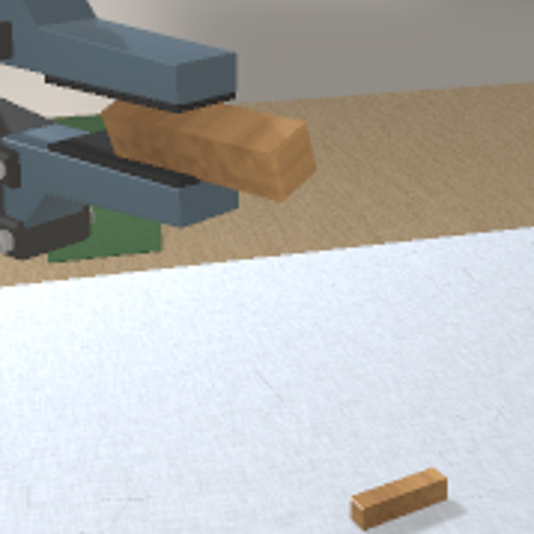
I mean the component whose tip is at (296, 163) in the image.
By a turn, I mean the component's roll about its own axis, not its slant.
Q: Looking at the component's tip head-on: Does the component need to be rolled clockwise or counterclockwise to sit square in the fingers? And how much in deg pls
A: clockwise, 20 degrees
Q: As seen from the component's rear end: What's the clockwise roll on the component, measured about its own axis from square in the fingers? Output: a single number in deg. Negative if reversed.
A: 20
